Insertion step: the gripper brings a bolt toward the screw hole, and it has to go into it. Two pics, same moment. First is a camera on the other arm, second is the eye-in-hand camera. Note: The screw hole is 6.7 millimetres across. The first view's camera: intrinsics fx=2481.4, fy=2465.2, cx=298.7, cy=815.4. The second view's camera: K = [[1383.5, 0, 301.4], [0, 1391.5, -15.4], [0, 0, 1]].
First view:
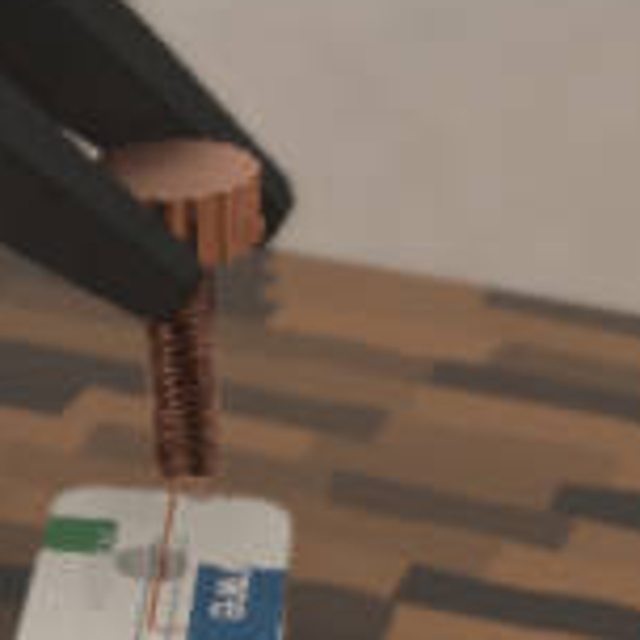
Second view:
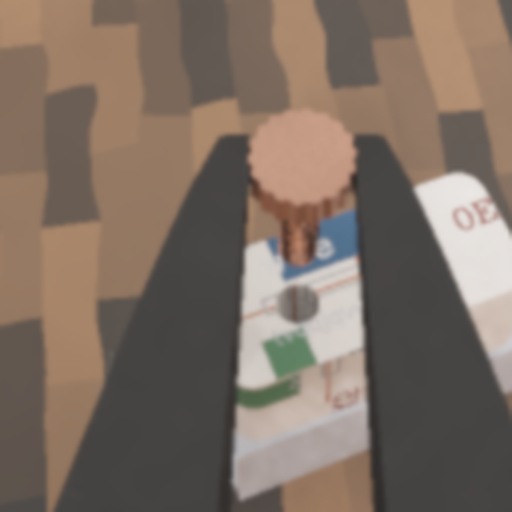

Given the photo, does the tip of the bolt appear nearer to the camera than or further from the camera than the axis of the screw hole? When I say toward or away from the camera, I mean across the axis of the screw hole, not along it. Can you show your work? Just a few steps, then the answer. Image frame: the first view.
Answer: The first view: lower end at (187, 469), screw hole at (152, 563)
The second view: lower end at (298, 249), screw hole at (297, 303)
Let g be the gap along the axis, d the offset away from the first view's camera, and s the offset to the right in the first view
s ≈ 2.8 mm
In the first view it looks 8.2 mm out along the axis: 0.87 g + 0.49 d = 8.2
In the second view it looks 0.1 mm across the axis (right is positive): -0.9 d - 0.44 s = 0.1
Solving: g = 10.3 mm, d = -1.5 mm
So: Nearer
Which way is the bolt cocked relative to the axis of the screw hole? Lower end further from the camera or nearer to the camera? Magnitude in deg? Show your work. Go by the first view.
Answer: If it were straight, the bolt would be seen about 63° from end-on
It's seen about 64° from end-on
Its upper end leans 64 - 63 = 1° further from the camera, so its lower end points nearer to the camera
So: 1° nearer
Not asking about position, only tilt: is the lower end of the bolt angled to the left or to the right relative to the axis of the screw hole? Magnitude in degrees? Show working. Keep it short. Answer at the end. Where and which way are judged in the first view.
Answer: Lower end at (187, 469)
20 mm back along its center line: (176, 252)
If it were straight, that would be at (196, 254)
The difference has a component of 20.4 px to the left
At about 12.15 px/mm, that's 20.4 / 12.15 = 1.7 mm
Its upper end leans asin(1.7 / 20) = 5° that way, so its lower end points to the right
So: 5° right
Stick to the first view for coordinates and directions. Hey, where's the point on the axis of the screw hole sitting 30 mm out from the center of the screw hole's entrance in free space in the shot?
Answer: (162, 249)
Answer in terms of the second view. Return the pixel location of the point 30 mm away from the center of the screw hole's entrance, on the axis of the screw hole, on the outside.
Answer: (297, 192)
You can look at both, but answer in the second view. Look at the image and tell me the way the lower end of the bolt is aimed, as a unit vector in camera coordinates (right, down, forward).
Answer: [-0.02, 0.60, 0.80]
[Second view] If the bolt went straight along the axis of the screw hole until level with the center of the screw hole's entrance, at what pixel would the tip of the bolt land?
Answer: (298, 284)
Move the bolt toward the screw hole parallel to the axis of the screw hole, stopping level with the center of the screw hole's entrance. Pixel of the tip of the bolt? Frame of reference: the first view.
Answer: (183, 572)
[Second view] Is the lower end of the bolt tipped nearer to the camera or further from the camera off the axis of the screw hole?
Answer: Further
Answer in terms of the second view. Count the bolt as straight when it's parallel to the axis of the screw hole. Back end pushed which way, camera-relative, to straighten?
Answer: Away from the camera.
